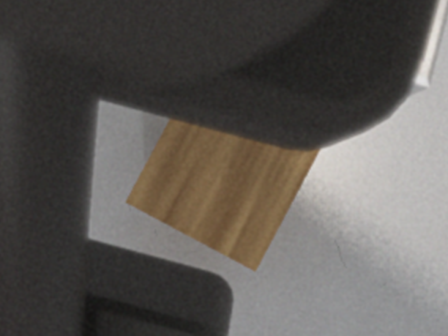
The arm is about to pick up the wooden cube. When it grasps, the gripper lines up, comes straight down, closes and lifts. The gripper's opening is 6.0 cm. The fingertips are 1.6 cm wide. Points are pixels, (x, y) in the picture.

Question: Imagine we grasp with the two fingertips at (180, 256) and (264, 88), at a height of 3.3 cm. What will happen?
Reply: It's held firmly, and lifts cleanly.
